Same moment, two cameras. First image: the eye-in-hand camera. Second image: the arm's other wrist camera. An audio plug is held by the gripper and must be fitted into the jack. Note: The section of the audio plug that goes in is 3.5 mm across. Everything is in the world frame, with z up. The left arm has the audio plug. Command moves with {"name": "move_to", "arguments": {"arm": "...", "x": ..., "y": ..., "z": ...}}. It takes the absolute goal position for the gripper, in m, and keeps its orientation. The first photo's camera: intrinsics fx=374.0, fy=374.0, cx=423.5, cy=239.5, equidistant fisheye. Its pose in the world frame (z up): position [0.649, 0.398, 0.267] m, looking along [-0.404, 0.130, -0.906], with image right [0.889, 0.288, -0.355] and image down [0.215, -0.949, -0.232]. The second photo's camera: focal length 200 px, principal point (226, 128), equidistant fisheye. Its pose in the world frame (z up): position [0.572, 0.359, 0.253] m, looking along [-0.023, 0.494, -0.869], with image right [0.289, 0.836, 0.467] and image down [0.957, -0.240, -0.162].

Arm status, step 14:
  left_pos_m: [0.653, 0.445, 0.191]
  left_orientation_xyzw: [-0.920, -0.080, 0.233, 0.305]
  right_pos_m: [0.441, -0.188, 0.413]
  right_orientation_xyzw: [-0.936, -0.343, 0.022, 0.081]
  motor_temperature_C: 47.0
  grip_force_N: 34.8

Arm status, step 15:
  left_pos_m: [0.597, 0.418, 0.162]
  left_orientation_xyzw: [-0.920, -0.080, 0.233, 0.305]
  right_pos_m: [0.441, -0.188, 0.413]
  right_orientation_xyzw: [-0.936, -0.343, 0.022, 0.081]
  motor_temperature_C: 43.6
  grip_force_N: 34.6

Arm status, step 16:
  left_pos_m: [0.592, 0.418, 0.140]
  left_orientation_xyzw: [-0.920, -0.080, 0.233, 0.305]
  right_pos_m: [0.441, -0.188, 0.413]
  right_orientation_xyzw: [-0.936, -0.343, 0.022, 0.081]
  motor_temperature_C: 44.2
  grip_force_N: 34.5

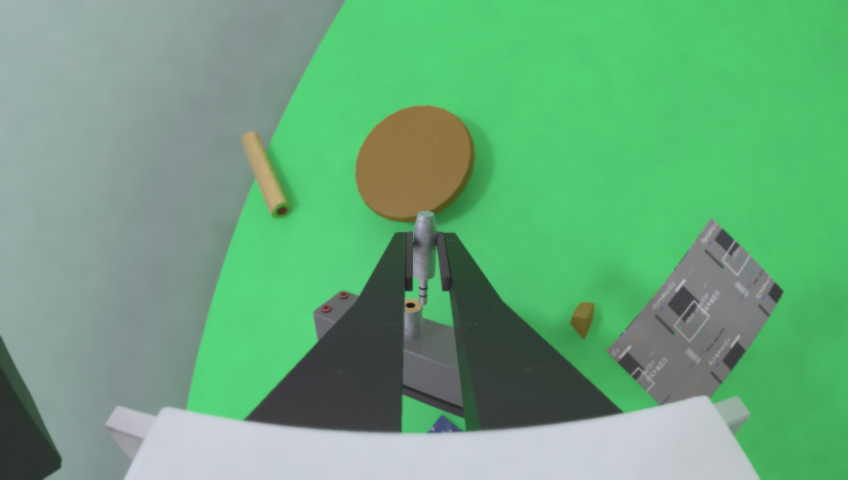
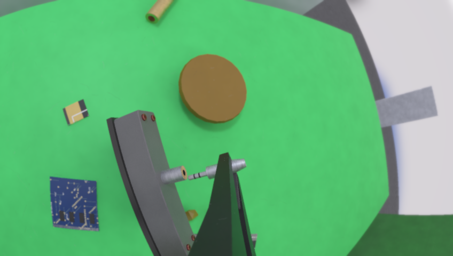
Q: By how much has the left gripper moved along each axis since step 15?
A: [-0.005, 0.000, -0.022]

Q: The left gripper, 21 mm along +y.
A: {"name": "move_to", "arguments": {"arm": "left", "x": 0.592, "y": 0.439, "z": 0.140}}

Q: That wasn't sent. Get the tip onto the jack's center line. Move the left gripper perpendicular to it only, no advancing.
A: {"name": "move_to", "arguments": {"arm": "left", "x": 0.587, "y": 0.417, "z": 0.142}}
